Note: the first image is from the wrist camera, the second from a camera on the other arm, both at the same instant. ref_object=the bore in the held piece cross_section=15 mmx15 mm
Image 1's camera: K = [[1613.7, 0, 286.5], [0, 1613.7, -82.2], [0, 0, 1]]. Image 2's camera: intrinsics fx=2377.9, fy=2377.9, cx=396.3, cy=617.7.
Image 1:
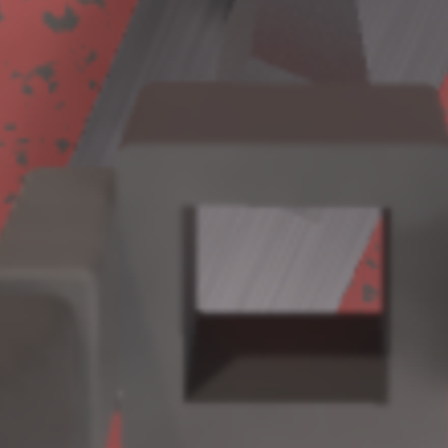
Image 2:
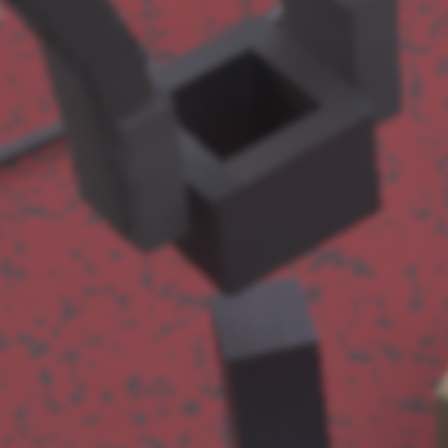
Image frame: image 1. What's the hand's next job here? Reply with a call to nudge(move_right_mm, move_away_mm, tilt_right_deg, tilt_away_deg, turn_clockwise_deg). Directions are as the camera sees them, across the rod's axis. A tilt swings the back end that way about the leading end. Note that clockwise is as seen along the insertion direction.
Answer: nudge(-0.4, -0.5, 1, 0, 23)
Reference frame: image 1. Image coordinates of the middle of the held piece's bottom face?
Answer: x=289, y=224
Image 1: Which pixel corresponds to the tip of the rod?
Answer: x=285, y=141
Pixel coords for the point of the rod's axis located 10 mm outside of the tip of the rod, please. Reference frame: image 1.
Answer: x=285, y=177
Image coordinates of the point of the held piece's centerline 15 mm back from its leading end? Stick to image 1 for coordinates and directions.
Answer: x=286, y=299
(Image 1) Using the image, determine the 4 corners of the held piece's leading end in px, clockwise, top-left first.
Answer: x=139, y=81, x=439, y=82, x=434, y=364, x=143, y=362
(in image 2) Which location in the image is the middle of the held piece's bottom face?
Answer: x=251, y=204
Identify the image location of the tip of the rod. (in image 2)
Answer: x=262, y=317
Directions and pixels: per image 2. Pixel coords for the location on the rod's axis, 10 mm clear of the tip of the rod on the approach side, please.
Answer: x=255, y=262
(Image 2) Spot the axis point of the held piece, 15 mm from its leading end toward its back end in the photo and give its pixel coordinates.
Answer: x=237, y=111
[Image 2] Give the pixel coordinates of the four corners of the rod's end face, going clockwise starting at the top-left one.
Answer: x=206, y=294, x=298, y=274, x=319, y=339, x=226, y=360
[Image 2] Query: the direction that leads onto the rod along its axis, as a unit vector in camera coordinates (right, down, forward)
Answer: [0.05, 0.61, 0.79]
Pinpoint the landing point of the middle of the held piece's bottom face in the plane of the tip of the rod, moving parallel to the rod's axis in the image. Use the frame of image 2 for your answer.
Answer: x=267, y=317
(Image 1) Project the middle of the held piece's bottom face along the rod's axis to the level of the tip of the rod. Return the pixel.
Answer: x=289, y=146
